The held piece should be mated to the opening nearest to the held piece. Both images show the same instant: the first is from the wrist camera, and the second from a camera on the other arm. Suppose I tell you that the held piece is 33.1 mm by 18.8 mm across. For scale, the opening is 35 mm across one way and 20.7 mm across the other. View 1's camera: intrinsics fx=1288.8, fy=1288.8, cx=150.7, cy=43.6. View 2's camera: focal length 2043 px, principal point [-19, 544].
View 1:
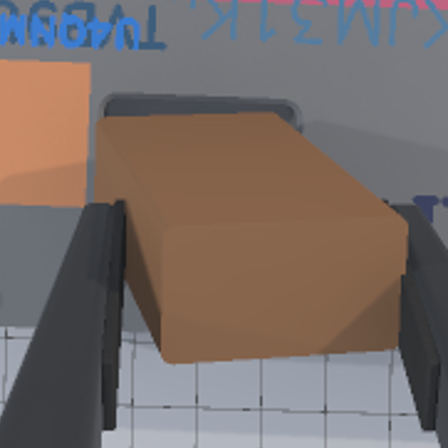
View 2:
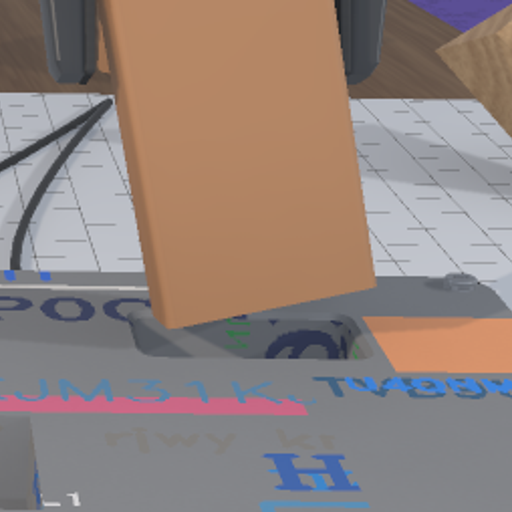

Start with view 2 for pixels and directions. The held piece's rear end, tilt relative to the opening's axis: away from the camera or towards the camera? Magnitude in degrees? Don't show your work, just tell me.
away, 8.5 degrees

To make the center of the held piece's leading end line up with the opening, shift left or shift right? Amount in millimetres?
left, 1.7 mm

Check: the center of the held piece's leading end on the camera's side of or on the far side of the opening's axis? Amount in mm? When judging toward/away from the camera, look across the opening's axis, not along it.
far side, 1.4 mm

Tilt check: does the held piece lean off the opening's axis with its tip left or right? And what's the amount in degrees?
right, 14.1 degrees
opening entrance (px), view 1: [198, 158]
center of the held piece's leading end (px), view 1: [187, 166]
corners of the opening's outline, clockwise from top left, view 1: [103, 97], [298, 105], [293, 220], [99, 212]
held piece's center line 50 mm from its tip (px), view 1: [264, 262]
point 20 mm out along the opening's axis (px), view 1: [200, 167]
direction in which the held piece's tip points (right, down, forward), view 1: [-0.19, -0.18, 0.97]
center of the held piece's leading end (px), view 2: [262, 300]
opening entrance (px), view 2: [248, 334]
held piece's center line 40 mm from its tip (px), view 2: [220, 45]
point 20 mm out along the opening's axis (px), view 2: [258, 211]
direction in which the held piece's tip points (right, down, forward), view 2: [0.19, 0.95, 0.25]
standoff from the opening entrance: 5.2 mm
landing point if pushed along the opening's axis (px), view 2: [259, 332]
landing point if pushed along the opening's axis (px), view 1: [187, 164]
